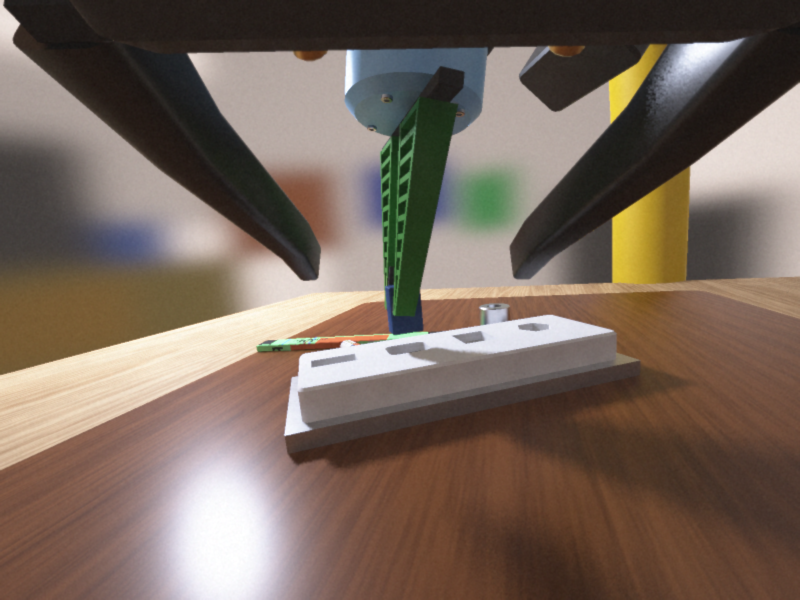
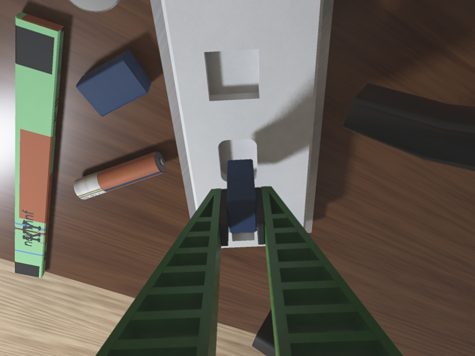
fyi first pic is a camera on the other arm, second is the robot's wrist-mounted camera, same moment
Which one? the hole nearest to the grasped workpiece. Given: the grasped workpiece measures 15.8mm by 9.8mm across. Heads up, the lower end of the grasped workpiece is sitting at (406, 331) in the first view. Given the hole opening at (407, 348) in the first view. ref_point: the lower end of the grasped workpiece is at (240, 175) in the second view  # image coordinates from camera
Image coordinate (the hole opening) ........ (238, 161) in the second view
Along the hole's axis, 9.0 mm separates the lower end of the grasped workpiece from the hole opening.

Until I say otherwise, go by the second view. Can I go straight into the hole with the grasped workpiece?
Yes. It's lined up and straight, so push it straight in.

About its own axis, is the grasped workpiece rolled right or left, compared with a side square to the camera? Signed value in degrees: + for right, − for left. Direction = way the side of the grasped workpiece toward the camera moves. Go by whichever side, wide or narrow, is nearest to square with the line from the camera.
-1

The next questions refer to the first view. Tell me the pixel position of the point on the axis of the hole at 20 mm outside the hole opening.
(404, 309)

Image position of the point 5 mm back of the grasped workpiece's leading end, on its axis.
(405, 321)

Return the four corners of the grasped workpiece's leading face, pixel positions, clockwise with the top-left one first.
(389, 331), (417, 327), (423, 331), (394, 335)

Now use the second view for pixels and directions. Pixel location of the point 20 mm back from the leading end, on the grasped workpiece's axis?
(242, 210)

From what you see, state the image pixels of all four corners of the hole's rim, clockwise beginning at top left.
(217, 140), (256, 138), (257, 180), (221, 182)

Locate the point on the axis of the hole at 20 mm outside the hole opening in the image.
(239, 193)

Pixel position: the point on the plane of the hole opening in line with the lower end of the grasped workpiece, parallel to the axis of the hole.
(240, 161)

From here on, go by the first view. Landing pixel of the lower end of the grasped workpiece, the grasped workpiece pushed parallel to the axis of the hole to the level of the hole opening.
(407, 348)
